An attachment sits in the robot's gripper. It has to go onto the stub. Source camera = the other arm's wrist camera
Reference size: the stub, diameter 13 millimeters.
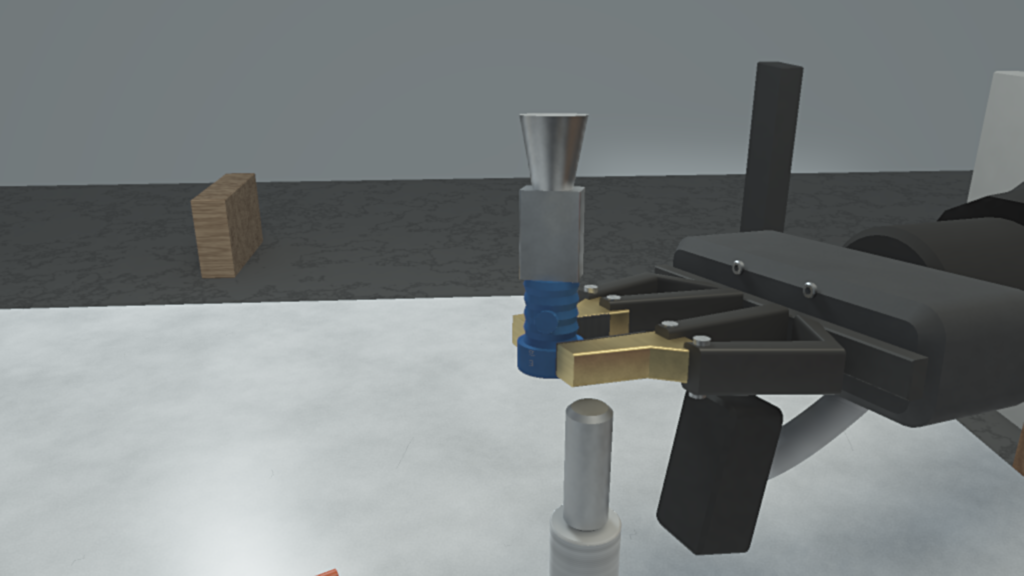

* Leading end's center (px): x=550, y=367
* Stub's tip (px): x=589, y=406
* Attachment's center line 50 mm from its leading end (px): x=552, y=199
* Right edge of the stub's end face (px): x=608, y=407
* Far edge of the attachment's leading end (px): x=551, y=356
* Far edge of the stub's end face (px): x=589, y=398
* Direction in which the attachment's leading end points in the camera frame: [0.00, 0.97, 0.25]
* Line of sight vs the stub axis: 61°
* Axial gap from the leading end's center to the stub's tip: 1 mm
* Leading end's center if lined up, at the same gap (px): x=589, y=403
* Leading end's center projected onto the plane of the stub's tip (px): x=550, y=370
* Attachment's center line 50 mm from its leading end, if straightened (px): x=553, y=203

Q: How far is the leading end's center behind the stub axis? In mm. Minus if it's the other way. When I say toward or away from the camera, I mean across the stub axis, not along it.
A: +21

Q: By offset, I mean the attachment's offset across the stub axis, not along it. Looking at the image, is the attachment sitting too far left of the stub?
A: Yes

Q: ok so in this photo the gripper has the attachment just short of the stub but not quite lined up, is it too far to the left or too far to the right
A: too far to the left

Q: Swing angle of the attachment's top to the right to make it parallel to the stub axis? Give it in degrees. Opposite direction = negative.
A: 0

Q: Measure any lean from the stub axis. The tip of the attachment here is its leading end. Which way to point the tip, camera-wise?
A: Away from the camera.

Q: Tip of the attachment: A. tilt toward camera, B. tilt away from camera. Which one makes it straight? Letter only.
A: B
